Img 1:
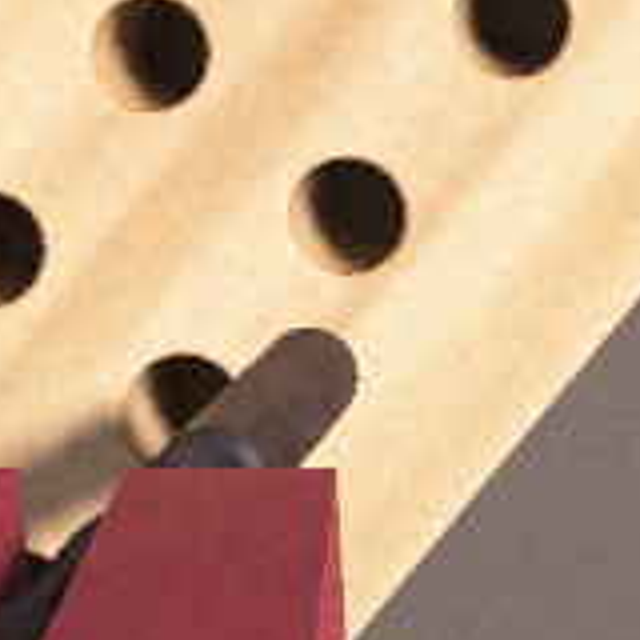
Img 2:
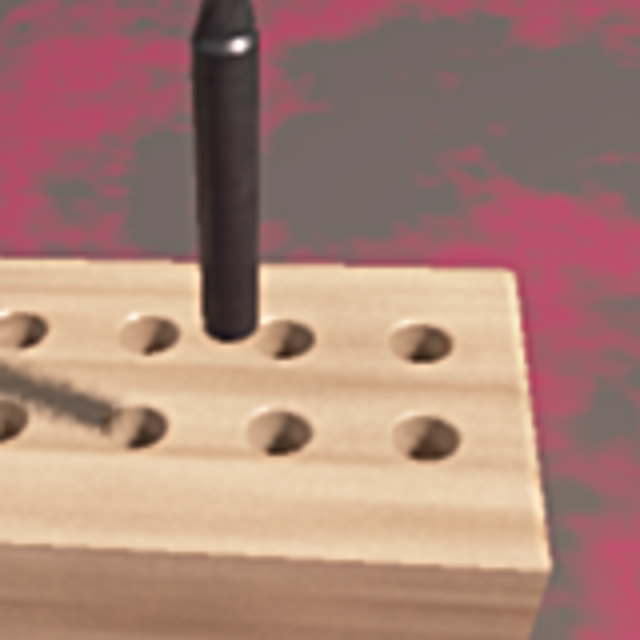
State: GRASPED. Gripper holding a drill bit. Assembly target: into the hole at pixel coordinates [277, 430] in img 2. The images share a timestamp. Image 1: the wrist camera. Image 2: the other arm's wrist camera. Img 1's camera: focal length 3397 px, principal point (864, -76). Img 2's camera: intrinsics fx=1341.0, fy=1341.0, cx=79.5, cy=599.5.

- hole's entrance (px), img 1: (345, 217)
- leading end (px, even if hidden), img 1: (310, 375)
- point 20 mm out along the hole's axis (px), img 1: (294, 257)
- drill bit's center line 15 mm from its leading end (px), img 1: (259, 430)
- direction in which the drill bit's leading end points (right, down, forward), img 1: [0.00, -0.04, 1.00]
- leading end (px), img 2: (230, 329)
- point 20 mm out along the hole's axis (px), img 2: (288, 266)
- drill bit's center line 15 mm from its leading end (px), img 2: (227, 183)
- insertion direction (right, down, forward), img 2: [0.07, 0.63, 0.77]
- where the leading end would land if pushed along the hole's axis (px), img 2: (226, 459)
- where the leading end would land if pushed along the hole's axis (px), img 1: (350, 332)
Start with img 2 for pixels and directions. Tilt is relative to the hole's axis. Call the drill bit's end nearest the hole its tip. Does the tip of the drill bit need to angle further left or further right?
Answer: Further left
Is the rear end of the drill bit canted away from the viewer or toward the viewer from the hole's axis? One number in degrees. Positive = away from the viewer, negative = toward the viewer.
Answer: 0
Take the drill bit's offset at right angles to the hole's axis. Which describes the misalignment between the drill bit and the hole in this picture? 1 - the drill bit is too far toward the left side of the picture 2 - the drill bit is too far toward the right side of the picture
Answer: 1
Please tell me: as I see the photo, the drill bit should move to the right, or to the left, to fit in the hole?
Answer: To the right
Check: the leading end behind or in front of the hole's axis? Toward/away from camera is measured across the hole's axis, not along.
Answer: in front
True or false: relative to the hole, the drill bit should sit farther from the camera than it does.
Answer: True
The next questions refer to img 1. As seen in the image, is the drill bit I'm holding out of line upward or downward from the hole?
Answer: downward
